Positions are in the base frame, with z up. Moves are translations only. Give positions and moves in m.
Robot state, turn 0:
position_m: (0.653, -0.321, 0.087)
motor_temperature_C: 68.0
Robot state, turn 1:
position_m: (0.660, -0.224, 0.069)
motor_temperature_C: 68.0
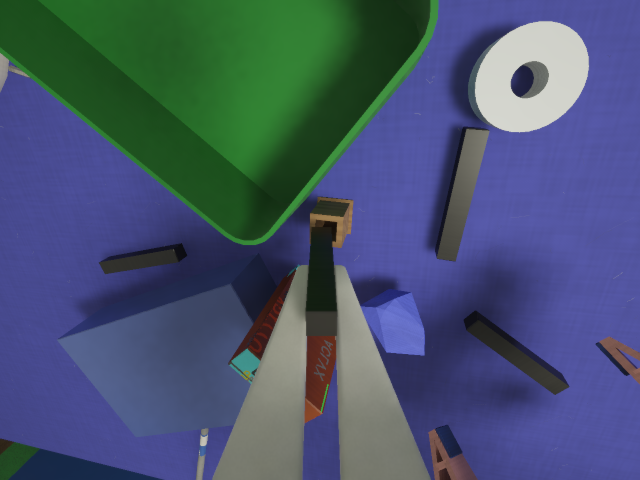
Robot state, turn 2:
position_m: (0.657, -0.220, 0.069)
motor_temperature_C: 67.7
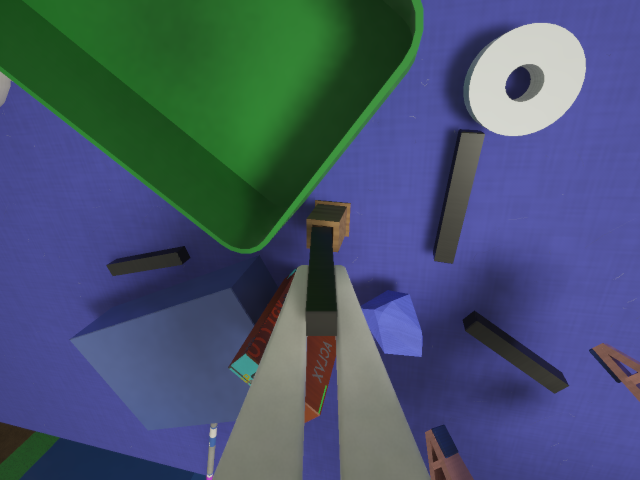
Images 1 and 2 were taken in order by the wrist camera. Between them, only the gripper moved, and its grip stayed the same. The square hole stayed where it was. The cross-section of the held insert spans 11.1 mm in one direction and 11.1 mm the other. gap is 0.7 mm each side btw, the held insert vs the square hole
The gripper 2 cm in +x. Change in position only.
(0.020, 0.000, 0.000)

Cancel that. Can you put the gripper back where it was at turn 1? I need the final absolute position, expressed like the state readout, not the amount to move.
(0.660, -0.224, 0.069)
